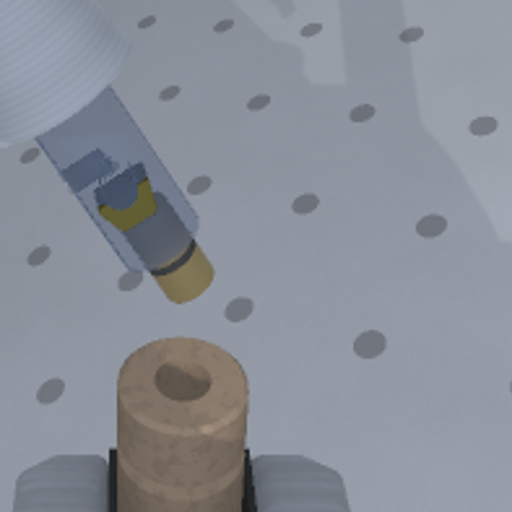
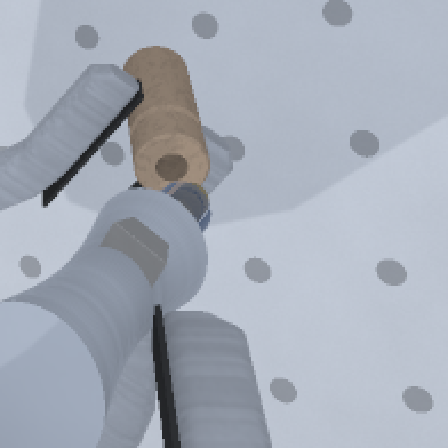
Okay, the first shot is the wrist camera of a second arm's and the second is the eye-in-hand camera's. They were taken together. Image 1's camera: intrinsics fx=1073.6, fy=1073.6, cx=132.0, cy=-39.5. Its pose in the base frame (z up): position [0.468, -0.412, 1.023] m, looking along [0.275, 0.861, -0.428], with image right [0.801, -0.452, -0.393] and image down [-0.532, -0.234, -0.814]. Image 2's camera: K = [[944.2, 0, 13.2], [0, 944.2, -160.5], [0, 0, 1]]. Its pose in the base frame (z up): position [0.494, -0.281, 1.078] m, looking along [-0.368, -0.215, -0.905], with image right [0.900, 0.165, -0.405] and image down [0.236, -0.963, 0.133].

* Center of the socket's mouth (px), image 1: (182, 380)
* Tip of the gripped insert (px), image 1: (191, 283)
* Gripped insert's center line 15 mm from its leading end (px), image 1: (89, 136)
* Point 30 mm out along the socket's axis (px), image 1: (193, 39)
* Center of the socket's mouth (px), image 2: (172, 167)
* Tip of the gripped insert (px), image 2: (193, 198)
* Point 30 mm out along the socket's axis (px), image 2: (206, 352)
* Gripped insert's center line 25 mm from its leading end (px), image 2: (133, 266)
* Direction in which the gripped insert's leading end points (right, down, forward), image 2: [0.42, 0.06, 0.91]
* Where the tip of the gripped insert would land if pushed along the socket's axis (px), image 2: (184, 159)
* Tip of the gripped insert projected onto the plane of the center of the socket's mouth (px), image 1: (188, 361)
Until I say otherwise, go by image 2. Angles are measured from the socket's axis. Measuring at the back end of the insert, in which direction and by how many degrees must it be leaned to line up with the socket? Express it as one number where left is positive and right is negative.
-17.5°
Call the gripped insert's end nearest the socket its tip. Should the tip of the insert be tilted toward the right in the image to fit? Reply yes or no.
no
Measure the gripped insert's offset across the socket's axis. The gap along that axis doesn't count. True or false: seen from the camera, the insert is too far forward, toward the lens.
True
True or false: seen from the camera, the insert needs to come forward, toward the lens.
False
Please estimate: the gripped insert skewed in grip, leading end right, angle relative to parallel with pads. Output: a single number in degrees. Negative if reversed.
+22.8
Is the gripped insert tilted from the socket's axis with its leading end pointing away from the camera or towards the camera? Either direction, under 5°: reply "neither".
Away
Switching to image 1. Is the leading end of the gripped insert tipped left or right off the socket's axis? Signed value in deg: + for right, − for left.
+31.7
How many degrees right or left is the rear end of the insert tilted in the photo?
31.7° left.
